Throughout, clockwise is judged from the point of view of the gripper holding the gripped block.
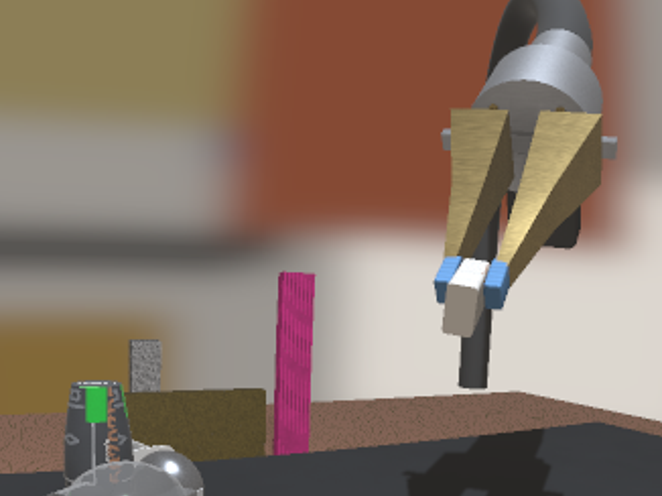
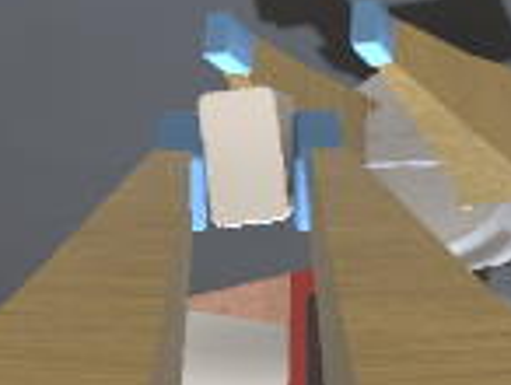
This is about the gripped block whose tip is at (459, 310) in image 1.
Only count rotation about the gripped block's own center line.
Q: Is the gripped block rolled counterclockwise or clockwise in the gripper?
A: counterclockwise

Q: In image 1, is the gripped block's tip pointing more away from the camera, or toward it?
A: toward
